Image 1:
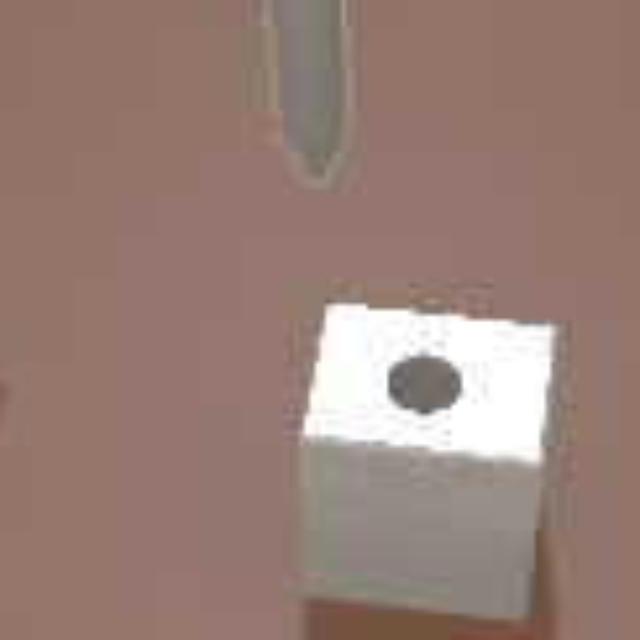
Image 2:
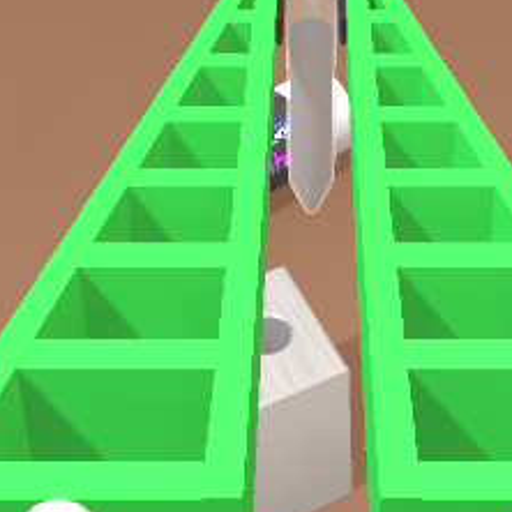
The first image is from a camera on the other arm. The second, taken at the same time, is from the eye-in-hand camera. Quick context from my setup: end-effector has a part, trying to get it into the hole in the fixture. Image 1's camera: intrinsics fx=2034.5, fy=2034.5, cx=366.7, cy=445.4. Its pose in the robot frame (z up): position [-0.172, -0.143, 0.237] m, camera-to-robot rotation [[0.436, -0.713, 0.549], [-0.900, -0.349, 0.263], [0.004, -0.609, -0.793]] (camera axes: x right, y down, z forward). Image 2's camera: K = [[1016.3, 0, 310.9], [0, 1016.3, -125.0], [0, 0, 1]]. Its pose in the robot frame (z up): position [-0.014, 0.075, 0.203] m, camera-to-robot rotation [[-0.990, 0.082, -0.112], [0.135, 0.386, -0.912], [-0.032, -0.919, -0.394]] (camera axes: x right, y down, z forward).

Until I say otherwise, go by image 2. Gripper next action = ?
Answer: Move the part 9.4 mm to the left and 9.5 mm away from the viewer. Then guide it straight in.
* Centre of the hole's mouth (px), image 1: (424, 383)
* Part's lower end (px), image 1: (317, 181)
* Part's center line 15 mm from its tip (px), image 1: (310, 81)
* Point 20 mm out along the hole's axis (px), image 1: (429, 277)
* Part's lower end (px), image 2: (311, 210)
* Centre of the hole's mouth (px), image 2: (268, 333)
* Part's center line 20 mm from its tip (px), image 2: (311, 120)
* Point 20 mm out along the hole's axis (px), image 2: (263, 258)
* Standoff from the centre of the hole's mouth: 39.4 mm
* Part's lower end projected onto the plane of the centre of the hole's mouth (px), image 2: (317, 369)
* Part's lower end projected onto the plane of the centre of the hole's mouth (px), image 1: (322, 403)

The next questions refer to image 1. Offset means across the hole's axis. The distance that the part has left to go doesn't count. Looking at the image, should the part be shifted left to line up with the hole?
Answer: No
